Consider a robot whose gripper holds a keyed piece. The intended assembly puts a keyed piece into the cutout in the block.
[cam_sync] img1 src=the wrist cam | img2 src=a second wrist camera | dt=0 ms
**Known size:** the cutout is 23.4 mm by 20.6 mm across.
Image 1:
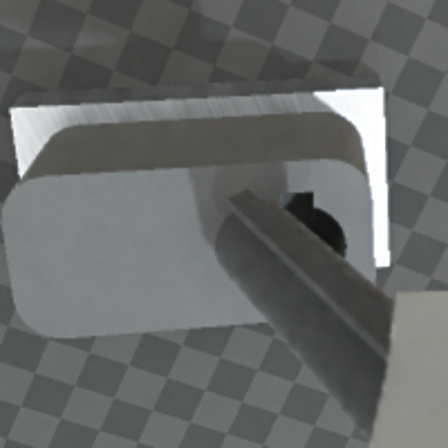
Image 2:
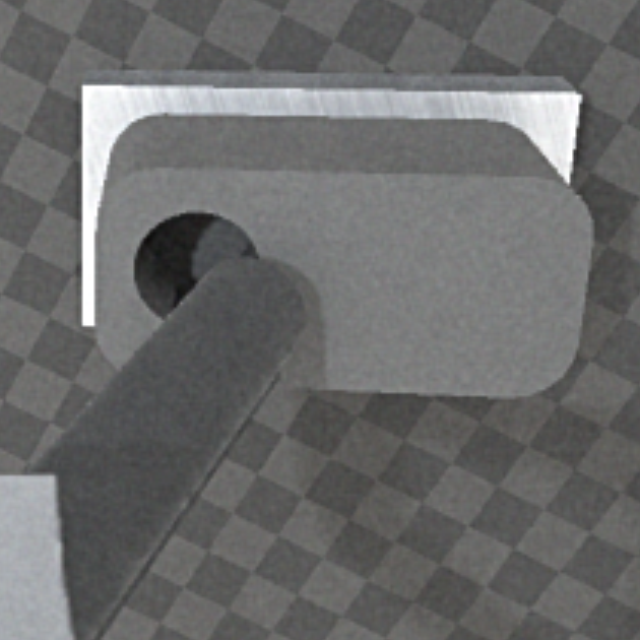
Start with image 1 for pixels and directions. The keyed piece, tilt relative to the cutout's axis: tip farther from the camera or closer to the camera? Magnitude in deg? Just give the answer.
farther, 6°
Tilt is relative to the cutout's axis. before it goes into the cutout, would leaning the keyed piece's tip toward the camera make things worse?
no
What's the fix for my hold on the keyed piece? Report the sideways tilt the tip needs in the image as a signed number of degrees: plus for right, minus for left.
21°
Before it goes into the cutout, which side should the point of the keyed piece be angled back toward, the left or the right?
It should be angled back toward the right.
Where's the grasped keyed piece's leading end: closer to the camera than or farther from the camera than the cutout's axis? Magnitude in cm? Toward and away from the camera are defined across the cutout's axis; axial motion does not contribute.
closer, 0.35 cm
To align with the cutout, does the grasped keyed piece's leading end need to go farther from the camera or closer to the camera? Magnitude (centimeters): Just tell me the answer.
farther, 0.35 cm
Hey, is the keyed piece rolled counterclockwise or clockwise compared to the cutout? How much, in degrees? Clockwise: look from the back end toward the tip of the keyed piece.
counterclockwise, 16°
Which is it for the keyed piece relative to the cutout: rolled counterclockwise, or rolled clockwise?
counterclockwise
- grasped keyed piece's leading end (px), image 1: [256, 241]
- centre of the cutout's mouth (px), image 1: [299, 248]
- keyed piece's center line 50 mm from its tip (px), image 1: [351, 336]
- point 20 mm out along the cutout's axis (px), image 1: [299, 292]
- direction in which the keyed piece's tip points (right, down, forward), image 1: [-0.48, -0.19, 0.85]
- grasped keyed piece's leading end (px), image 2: [251, 309]
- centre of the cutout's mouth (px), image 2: [196, 271]
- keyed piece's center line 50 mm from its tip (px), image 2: [121, 471]
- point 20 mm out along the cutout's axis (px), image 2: [196, 322]
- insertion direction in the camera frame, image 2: [0.12, -0.33, 0.94]
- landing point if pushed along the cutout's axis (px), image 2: [249, 298]
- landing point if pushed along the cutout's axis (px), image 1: [257, 232]
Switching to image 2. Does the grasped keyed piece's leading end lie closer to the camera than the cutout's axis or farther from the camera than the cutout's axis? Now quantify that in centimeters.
farther, 0.51 cm
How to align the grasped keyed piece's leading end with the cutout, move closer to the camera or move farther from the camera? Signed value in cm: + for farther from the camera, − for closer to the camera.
-0.51
